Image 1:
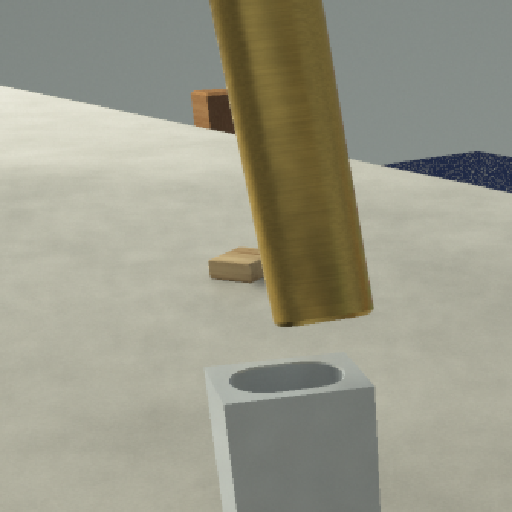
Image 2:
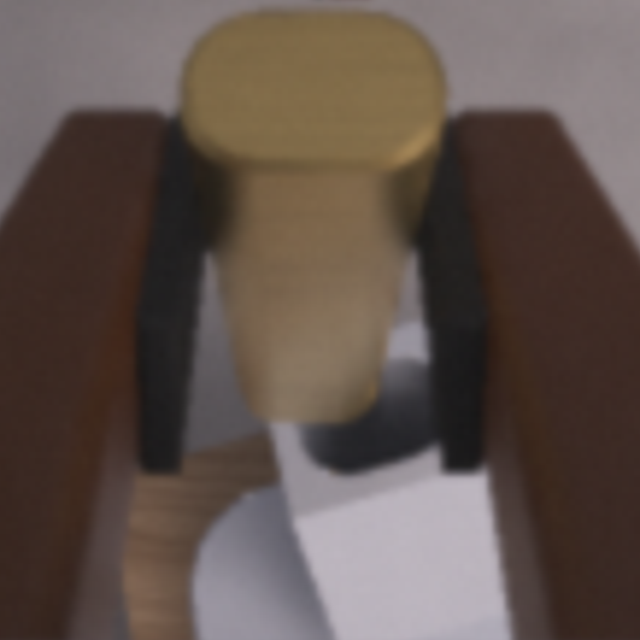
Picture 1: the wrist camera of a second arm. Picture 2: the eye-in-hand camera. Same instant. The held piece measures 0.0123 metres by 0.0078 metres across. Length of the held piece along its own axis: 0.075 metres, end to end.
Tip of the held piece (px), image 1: (324, 320)
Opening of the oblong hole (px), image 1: (287, 376)
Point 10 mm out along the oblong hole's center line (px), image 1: (280, 296)
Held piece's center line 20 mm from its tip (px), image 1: (292, 144)
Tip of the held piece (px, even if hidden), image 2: (308, 376)
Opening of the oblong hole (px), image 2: (373, 412)
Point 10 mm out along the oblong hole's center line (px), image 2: (363, 367)
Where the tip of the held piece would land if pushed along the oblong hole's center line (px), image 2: (317, 408)
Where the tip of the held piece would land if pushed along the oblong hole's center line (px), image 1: (328, 376)
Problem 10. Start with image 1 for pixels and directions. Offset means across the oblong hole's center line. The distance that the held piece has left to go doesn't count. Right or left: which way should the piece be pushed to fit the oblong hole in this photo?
It should be pushed to the left.
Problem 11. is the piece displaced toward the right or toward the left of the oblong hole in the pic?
toward the right
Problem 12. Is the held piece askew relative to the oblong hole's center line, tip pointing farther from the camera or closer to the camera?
Closer
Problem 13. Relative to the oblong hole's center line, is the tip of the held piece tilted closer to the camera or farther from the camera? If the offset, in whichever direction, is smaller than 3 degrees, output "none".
Closer
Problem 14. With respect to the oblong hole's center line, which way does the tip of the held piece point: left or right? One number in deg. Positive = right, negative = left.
+6
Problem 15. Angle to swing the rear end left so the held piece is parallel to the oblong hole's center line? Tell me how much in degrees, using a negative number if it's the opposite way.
-6
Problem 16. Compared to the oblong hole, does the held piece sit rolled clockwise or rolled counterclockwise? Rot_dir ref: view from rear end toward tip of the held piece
Clockwise
